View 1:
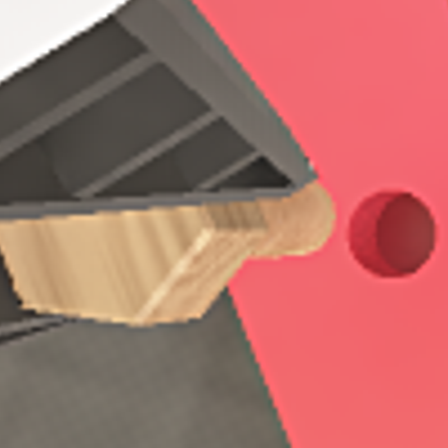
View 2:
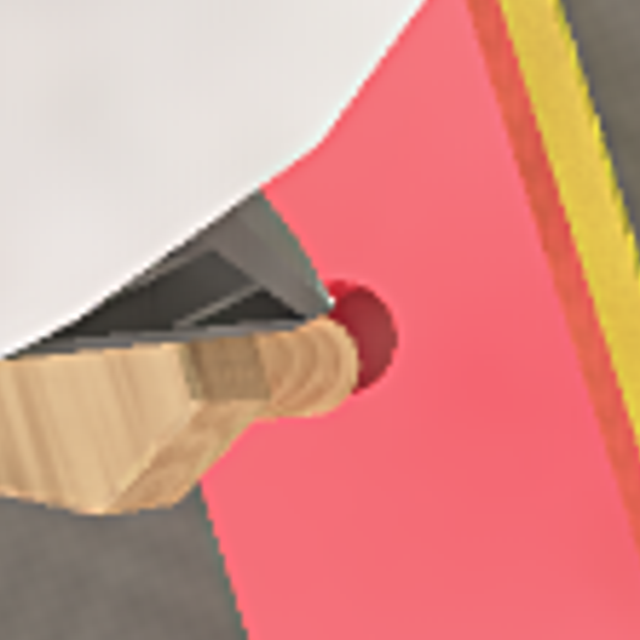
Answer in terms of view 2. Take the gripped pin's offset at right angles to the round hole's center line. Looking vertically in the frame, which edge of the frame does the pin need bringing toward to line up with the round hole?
The top edge
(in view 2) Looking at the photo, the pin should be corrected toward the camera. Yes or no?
No
